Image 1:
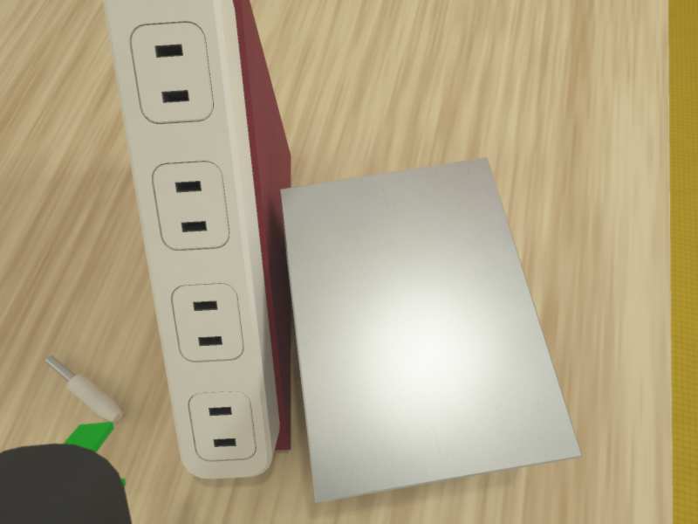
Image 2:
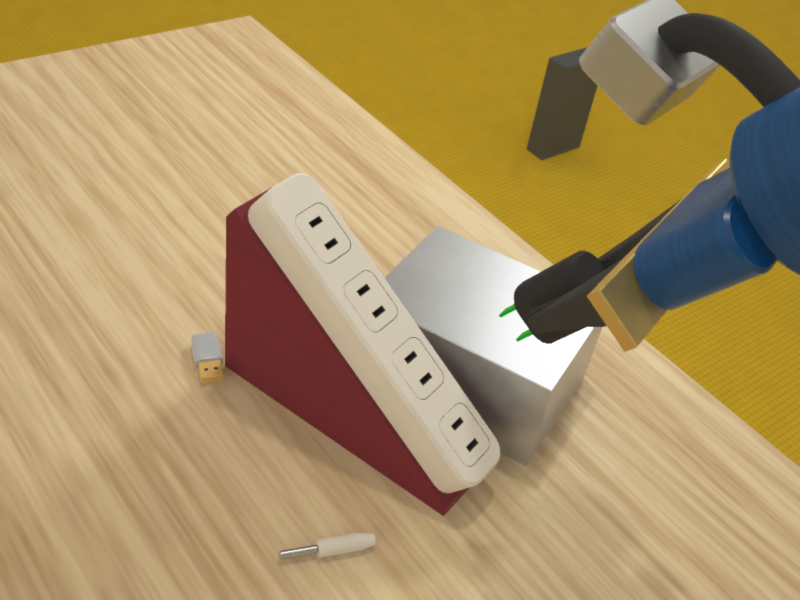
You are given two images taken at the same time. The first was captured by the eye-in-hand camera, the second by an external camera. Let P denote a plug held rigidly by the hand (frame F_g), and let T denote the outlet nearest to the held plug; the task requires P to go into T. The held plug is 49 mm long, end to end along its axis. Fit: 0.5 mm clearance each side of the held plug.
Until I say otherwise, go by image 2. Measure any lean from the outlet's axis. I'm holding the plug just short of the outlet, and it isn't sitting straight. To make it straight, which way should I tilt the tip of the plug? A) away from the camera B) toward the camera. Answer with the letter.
A
